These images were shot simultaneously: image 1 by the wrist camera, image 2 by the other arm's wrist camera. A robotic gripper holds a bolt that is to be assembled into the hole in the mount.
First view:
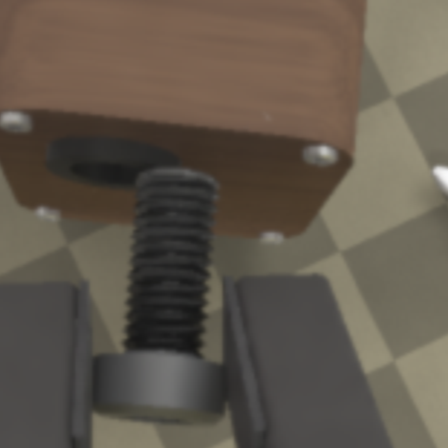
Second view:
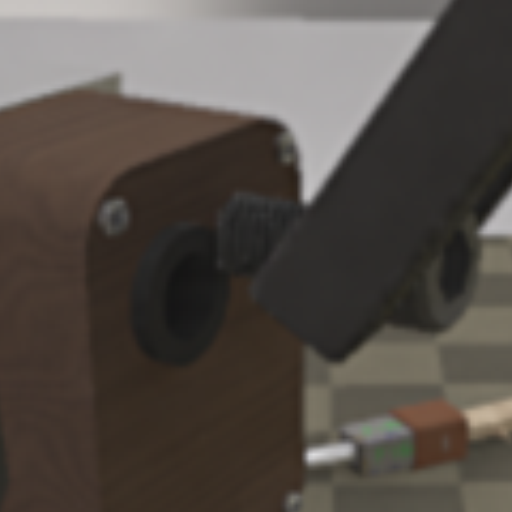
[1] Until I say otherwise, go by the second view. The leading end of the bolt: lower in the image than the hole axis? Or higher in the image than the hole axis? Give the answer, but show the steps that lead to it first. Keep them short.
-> Tip at x=236, y=234, hole at x=190, y=296
Gap along the axis ≈ 1.4 mm
Pushed straight in, it lands at x=228, y=233
Its miss has a component of 69.8 px toward the top of the picture
Scale that way ≈ 7.22 px/mm
Offset = 69.8 / 7.22 = 9.7 mm
Answer: Higher
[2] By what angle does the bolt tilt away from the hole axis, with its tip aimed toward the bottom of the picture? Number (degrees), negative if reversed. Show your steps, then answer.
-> Tip at x=236, y=234
30 mm back along its center line: x=427, y=262
If it were straight, that would be at x=426, y=269
The difference has a component of 7.9 px toward the top of the picture
At about 7.55 px/mm, that's 7.9 / 7.55 = 1.0 mm
Its tail end leans asin(1.0 / 30) = 2° that way, so its tip points toward the bottom of the picture
Answer: 2
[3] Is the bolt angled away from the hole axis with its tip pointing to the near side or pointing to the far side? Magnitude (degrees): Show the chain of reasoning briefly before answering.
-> Tip at x=236, y=234
30 mm back along its center line: x=427, y=262
If it were straight, that would be at x=426, y=269
The difference has a component of 0.1 px to the near side
At about 3.31 px/mm, that's 0.1 / 3.31 = 0.0 mm
Its tail end leans asin(0.0 / 30) = 0° that way
Answer: 0 degrees
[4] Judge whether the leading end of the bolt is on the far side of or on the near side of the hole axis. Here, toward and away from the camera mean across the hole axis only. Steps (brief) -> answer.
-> The second view: tip at x=236, y=234, hole at x=190, y=296
The first view: tip at x=178, y=179, hole at x=112, y=173
Let g be the gap along the axis, d the offset away from the second view's camera, and s the offset downward in the second view
s ≈ -9.7 mm
In the second view it looks 4.5 mm out along the axis: 0.83 g + 0.55 d + 0.01 s = 4.5
In the first view it looks 9.2 mm across the axis (right is positive): 0.94 d - 0.34 s = 9.2
Solving: g = 1.4 mm, d = 6.3 mm
Answer: Far side
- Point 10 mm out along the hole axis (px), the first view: x=105, y=240
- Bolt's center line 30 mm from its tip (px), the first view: x=159, y=390
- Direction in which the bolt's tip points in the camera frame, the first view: [0.08, -0.98, 0.16]
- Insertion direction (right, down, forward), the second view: [-0.89, -0.19, 0.40]
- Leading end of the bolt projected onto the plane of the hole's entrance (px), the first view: x=179, y=170
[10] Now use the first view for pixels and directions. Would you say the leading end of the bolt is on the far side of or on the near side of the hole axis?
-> Near side
